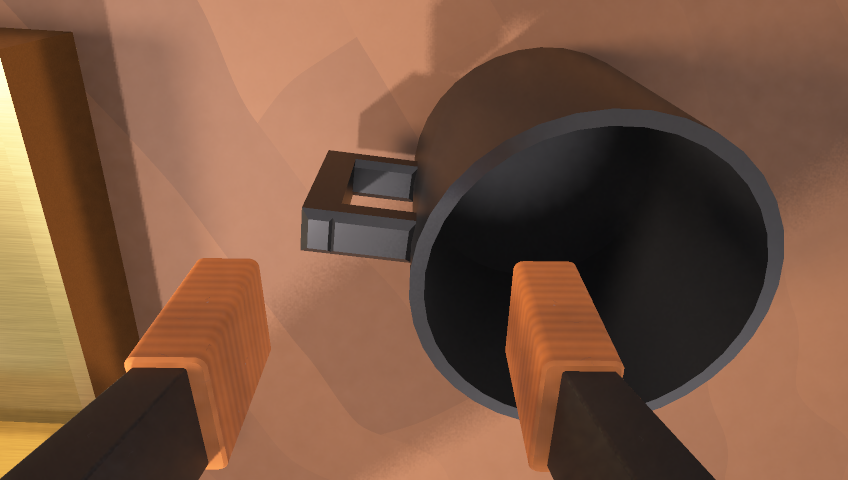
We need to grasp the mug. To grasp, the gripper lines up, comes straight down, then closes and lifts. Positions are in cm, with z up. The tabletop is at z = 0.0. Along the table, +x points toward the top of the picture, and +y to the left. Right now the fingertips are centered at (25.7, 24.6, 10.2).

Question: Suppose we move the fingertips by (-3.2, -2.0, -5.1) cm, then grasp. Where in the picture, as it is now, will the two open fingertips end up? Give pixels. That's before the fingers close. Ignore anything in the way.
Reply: (390, 297) and (544, 299)

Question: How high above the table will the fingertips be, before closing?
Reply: 5.1 cm

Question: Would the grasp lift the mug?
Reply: Yes
